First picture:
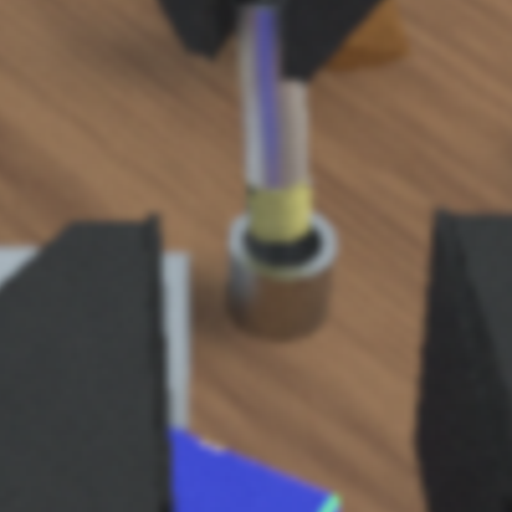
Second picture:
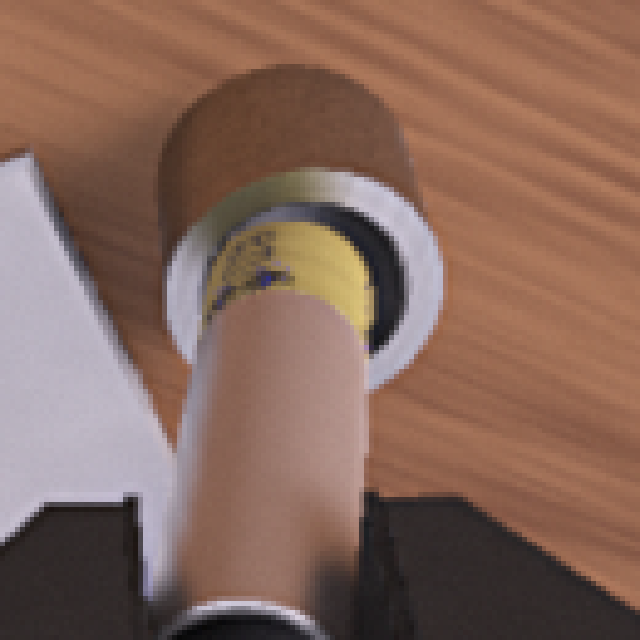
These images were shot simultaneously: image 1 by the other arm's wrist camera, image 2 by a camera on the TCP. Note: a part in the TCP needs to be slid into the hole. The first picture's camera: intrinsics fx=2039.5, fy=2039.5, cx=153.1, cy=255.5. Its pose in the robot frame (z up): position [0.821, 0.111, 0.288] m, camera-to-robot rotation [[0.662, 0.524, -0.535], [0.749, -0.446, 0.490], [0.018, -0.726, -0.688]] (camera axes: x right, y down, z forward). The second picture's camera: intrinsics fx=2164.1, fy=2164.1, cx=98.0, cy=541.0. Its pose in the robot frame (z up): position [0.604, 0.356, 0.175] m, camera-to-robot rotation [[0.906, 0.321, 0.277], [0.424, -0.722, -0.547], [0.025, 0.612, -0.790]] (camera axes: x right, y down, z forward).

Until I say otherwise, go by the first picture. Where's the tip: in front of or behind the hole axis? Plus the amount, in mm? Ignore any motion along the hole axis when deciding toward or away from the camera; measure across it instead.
Behind, 2 mm
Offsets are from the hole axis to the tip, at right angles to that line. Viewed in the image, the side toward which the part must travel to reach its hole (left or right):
Right
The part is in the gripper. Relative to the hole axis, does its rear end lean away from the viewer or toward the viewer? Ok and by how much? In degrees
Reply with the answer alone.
Away, 8°
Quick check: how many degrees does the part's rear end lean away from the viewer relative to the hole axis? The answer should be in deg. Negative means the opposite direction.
8
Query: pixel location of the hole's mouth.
(282, 241)
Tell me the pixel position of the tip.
(279, 225)
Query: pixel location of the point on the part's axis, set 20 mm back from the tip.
(274, 123)
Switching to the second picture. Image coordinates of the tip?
(289, 293)
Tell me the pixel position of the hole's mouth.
(304, 294)
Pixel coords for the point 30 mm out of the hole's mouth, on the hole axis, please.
(359, 583)
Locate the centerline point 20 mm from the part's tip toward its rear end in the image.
(271, 447)
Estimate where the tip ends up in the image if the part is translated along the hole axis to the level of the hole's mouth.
(286, 277)
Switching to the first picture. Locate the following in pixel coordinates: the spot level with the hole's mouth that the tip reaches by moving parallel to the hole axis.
(278, 234)
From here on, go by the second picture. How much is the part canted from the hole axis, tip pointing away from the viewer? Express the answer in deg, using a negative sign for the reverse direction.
7
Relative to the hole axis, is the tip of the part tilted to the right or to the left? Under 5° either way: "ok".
Right
